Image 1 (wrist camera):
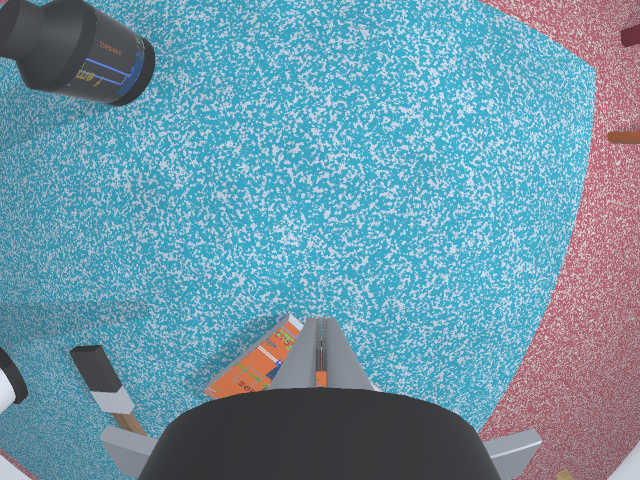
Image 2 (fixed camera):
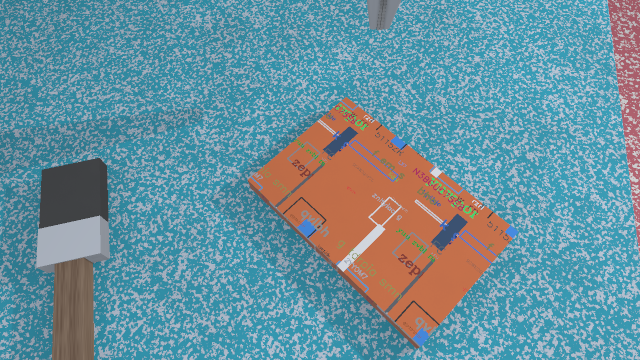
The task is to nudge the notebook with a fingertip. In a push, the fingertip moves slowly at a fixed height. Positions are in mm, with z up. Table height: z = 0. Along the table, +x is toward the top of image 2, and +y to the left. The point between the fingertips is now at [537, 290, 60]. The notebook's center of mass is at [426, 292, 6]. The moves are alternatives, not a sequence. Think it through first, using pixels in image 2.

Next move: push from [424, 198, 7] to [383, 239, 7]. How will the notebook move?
Center of mass: [377, 208]
Path: [520, 210] to [466, 272]
Looking along the push, its line passes 68 mm left of the center of mass.
Pushing on the left turns it clockwise.
Answer: It slides, and turns clockwise by about 25° (seen from above).

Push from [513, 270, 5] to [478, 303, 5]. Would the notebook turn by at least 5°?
Center of mass: [377, 208]
Path: [400, 102] to [357, 143]
Looking along the push, its line passes 43 mm right of the center of mass.
Pushing on the right turns it counterclockwise.
Answer: Yes

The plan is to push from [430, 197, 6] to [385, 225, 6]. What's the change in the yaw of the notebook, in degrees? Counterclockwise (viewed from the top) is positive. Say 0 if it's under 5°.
Center of mass: [377, 208]
Path: [520, 203] to [488, 269]
Looking along the push, its line passes 78 mm left of the center of mass.
Pushing on the left turns it clockwise.
Answer: -19

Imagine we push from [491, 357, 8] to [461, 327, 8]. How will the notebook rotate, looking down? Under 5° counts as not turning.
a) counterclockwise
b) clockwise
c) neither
Center of mass: [377, 208]
Path: [282, 126] to [323, 161]
The line of the push goes through the center of mass.
That leaves almost no lever to turn it.
Answer: c

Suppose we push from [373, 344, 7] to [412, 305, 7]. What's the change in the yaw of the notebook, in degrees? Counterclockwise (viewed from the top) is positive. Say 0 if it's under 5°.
Center of mass: [377, 208]
Path: [297, 289] to [358, 229]
Looking along the push, its line passes 1 mm right of the center of mass.
That leaves almost no lever to turn it.
Answer: 0

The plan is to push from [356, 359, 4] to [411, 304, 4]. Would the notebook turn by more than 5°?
Center of mass: [377, 208]
Path: [271, 319] to [360, 231]
Looking along the push, its line passes 2 mm right of the center of mass.
That leaves almost no lever to turn it.
Answer: No
